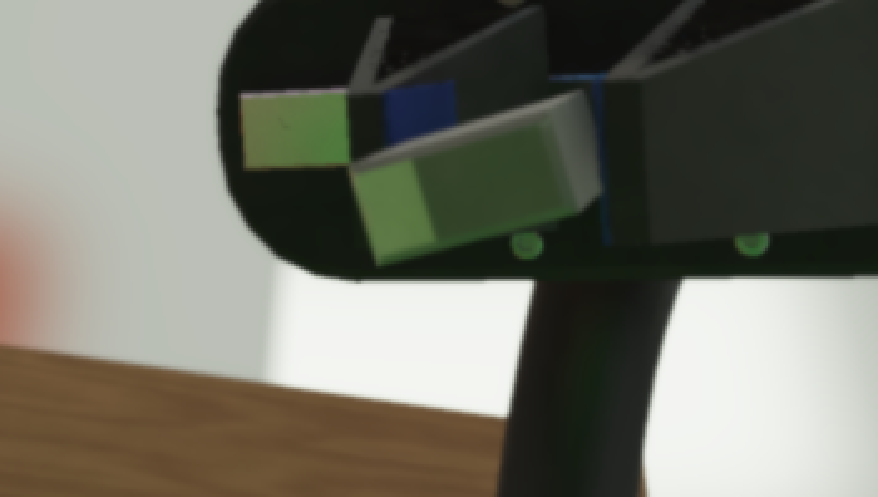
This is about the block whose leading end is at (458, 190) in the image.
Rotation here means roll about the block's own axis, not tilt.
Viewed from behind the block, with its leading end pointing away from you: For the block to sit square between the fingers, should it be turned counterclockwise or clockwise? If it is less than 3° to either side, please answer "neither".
counterclockwise
